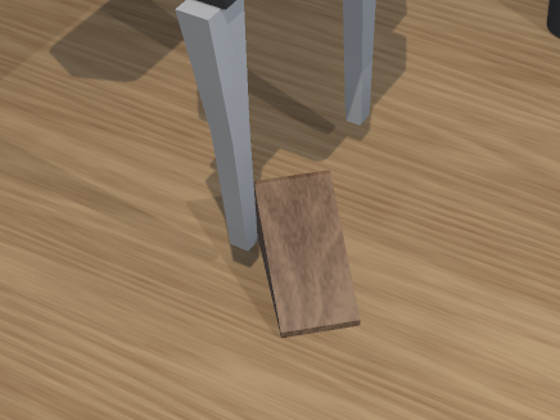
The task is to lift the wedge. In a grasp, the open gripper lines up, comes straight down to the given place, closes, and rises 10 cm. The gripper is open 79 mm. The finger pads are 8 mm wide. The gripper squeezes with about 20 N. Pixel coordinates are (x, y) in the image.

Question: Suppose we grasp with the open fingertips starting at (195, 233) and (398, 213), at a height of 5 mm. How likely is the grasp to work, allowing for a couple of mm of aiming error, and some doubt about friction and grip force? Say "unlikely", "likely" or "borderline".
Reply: borderline
